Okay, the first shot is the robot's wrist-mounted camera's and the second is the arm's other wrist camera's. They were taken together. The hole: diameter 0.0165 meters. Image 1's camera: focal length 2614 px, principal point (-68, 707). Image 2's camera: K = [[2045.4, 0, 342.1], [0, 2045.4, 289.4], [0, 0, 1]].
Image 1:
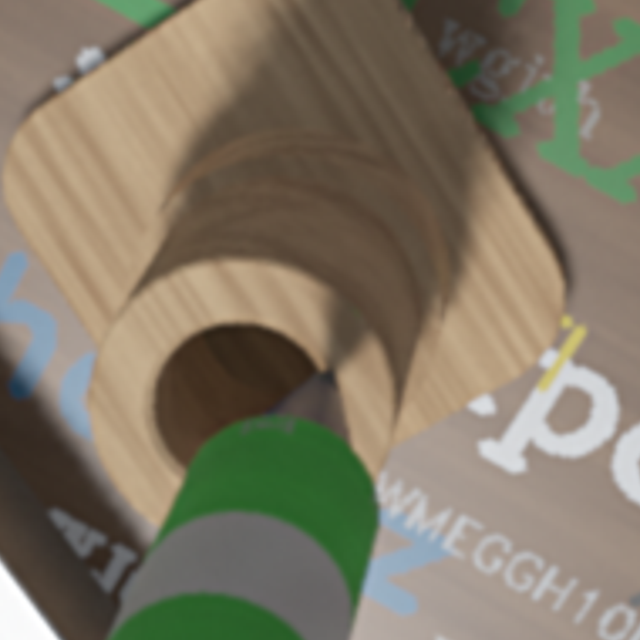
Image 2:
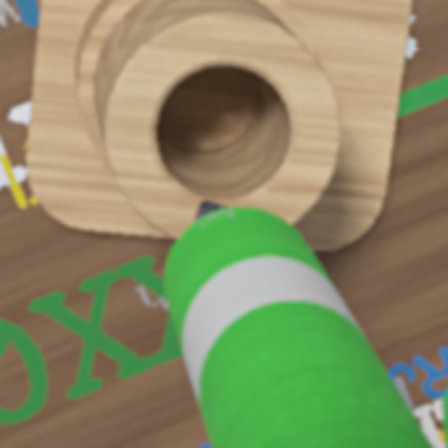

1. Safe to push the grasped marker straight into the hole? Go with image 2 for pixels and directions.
No. Move the grasped marker 2.5 mm to the right and 8.6 mm toward the top of the picture. Then guide it straight in.
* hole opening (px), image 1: (239, 409)
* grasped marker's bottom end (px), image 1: (328, 376)
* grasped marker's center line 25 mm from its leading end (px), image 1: (294, 468)
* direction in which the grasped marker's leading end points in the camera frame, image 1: [0.24, -0.41, 0.88]
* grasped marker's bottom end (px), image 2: (205, 206)
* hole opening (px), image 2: (224, 133)
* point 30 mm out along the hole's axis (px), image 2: (254, 187)
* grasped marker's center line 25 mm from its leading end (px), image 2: (229, 256)
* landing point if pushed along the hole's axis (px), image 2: (205, 204)
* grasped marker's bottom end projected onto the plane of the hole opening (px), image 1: (329, 373)

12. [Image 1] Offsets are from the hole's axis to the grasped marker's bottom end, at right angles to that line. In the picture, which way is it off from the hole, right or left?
right

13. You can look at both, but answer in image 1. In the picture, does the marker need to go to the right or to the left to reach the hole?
It needs to go to the left.
